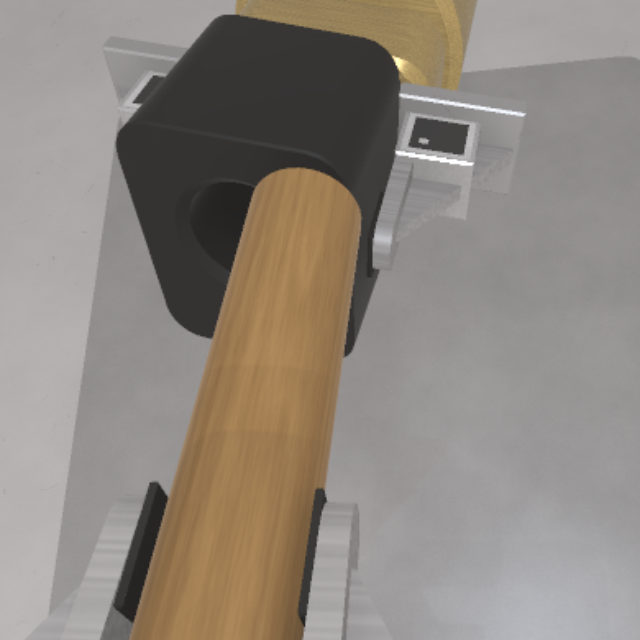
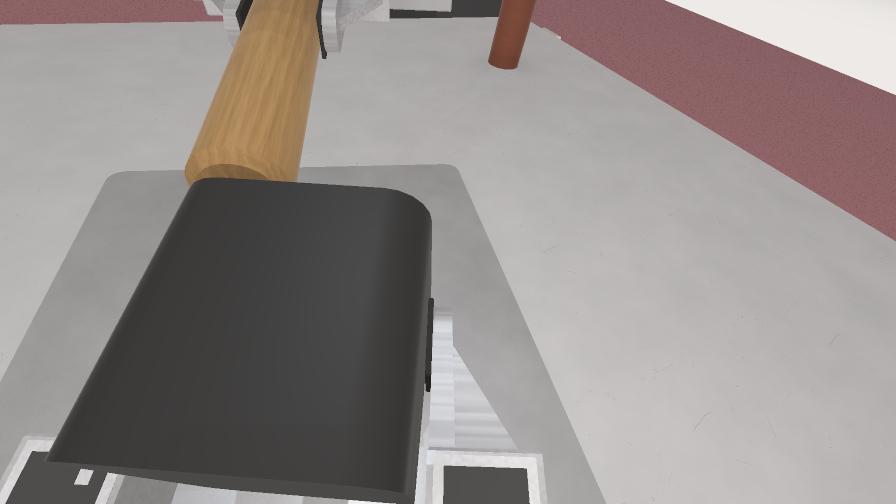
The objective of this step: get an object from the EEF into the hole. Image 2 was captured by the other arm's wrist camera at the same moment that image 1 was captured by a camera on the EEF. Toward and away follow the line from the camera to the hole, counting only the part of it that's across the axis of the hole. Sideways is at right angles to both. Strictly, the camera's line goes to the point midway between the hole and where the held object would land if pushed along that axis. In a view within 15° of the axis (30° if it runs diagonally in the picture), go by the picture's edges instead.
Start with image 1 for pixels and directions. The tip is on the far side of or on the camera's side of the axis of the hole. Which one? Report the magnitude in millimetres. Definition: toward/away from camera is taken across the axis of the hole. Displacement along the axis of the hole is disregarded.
17 mm to the camera's side
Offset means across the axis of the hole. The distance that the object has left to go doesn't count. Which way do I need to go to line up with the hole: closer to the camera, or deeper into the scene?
Deeper into the scene.
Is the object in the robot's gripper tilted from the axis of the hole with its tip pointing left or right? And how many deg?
9 degrees left
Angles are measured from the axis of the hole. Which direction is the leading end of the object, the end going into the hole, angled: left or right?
left
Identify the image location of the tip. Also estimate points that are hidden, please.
(308,207)
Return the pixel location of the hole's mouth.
(245,242)
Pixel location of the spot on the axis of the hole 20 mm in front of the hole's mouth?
(204,317)
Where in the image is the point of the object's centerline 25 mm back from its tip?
(285,321)
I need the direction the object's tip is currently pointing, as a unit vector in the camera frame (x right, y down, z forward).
[0.03, -0.84, 0.54]
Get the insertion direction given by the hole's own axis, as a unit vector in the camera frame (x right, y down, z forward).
[0.17, -0.80, 0.58]
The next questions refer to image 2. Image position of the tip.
(239,194)
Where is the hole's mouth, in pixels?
(328,254)
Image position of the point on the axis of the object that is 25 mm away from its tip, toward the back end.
(263,109)
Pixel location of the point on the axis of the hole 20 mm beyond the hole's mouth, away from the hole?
(347,179)
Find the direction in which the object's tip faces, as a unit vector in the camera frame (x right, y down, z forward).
[0.08, 0.82, -0.57]
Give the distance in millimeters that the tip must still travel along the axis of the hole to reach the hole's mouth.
3 mm
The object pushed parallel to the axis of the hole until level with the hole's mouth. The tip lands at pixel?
(233,208)
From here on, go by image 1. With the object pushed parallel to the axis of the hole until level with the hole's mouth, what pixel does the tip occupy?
(313,196)
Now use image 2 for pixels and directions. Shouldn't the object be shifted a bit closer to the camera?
No
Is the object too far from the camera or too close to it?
Too close to the camera, by 5 mm.
